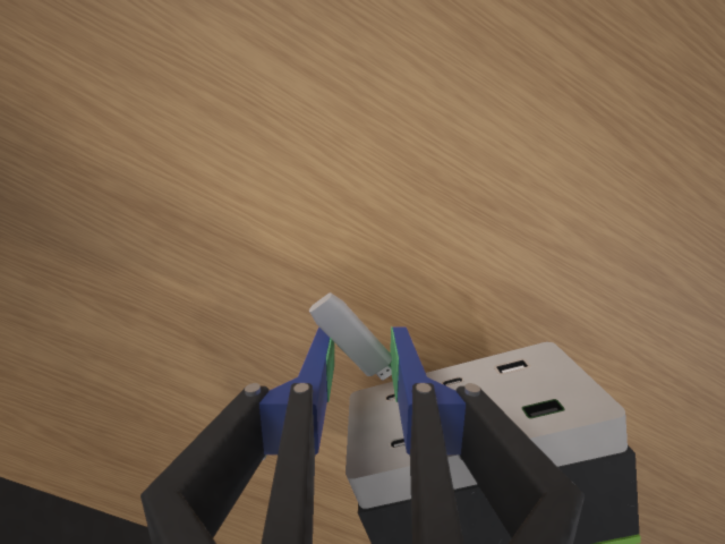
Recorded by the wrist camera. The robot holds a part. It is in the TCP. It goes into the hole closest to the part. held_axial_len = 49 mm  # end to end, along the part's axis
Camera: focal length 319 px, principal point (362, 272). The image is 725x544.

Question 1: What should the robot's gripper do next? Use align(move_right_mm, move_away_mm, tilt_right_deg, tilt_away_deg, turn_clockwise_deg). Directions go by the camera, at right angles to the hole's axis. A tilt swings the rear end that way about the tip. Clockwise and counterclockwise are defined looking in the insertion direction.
align(-0.1, -1.6, 21, 1, 1)
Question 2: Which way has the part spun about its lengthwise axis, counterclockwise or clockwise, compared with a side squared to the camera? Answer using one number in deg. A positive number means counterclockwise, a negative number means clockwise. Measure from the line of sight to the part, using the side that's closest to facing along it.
-22
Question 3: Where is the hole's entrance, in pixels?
(395, 396)
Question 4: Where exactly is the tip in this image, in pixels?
(388, 375)
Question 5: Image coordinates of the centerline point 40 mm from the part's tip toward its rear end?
(333, 316)
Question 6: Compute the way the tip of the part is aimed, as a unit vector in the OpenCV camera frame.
[0.61, 0.73, 0.32]
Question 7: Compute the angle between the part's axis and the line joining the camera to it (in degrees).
55°
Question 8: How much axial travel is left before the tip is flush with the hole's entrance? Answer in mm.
11 mm
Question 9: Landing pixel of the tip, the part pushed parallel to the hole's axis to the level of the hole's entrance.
(395, 393)
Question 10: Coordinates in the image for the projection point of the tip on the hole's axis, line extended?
(389, 377)
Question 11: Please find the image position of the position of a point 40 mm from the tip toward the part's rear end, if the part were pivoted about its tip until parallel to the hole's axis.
(362, 299)
